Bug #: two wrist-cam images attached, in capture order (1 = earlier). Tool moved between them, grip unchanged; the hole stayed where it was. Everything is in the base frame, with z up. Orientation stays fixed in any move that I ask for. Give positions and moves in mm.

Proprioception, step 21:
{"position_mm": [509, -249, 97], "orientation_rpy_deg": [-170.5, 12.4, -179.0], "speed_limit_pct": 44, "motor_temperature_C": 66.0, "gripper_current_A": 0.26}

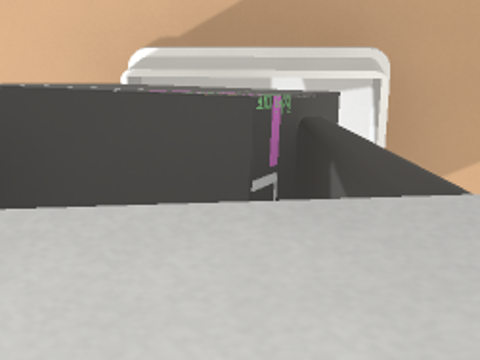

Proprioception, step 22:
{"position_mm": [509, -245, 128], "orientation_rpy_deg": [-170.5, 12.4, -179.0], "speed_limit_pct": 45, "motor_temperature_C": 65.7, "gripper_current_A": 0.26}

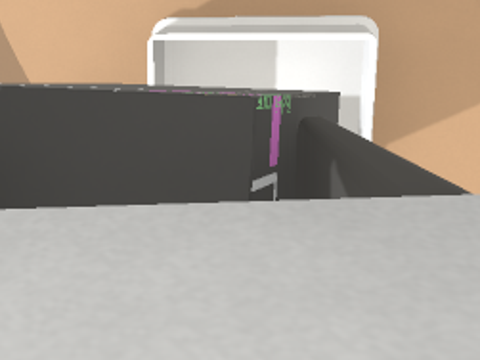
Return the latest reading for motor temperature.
65.7 C
